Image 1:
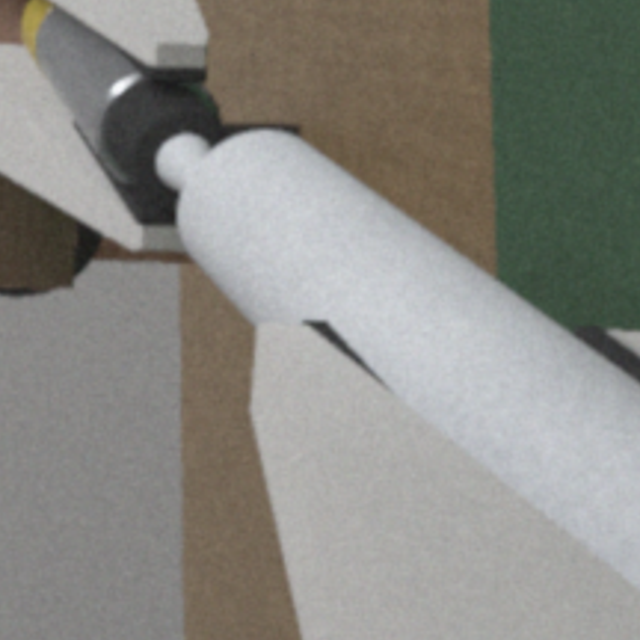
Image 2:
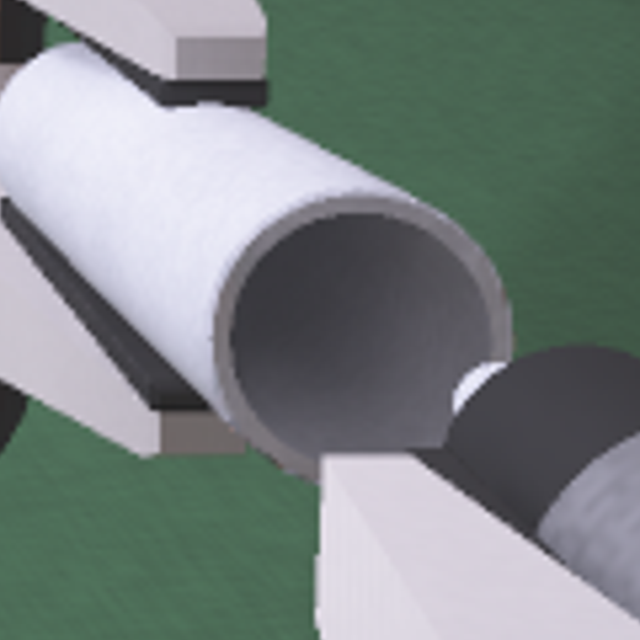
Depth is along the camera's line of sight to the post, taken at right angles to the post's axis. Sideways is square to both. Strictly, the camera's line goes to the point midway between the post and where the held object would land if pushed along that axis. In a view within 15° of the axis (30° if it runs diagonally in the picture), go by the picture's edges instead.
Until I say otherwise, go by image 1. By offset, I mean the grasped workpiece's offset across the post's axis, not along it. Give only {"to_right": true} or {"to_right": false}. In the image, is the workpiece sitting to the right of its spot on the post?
{"to_right": true}
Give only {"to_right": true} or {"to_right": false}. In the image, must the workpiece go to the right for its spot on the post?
{"to_right": false}
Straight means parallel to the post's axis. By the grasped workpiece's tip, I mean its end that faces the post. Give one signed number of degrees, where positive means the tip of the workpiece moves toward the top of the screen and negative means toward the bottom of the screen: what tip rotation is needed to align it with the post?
-3
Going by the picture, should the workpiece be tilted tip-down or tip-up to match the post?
tip-down
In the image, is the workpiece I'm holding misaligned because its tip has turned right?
No
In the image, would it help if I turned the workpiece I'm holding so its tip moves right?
Yes
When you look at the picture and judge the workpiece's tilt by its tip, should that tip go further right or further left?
The tip should go further right.
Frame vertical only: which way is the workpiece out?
Toward the top
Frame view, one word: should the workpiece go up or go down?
down
